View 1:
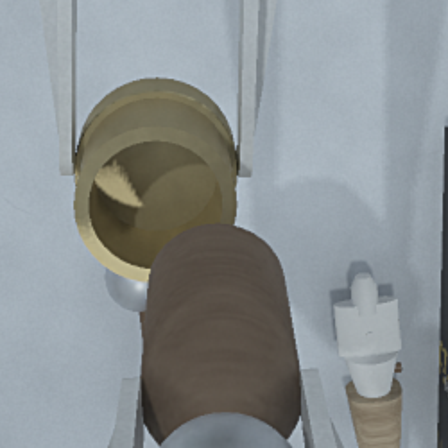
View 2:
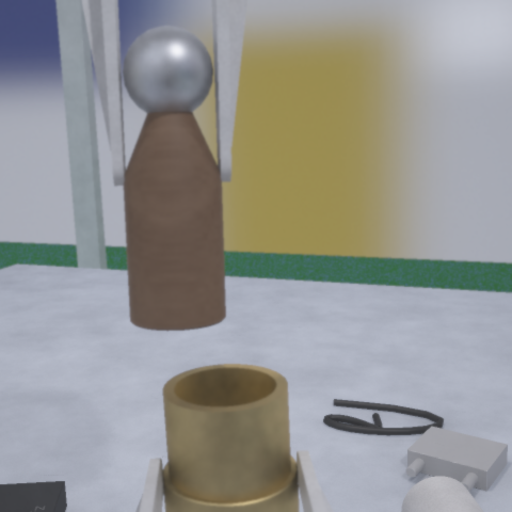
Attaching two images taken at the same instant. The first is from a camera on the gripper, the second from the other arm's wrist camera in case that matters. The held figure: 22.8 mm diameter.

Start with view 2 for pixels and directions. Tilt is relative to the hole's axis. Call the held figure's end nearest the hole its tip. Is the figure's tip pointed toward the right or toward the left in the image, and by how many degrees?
Toward the left, 2°

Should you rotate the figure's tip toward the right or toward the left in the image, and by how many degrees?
Toward the right, 2°

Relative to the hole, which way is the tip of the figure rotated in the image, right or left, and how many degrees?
Left, 2 degrees

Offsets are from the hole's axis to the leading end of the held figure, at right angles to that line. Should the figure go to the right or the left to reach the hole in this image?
The right

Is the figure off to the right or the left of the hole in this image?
The left

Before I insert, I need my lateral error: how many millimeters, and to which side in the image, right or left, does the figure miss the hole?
9.9 mm, left

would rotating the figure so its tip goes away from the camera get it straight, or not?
yes

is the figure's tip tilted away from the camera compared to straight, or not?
no

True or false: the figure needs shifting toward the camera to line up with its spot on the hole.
True

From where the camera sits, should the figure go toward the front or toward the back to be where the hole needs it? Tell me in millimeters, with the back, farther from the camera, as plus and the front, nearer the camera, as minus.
-9.6 mm

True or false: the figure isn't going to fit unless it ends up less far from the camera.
True
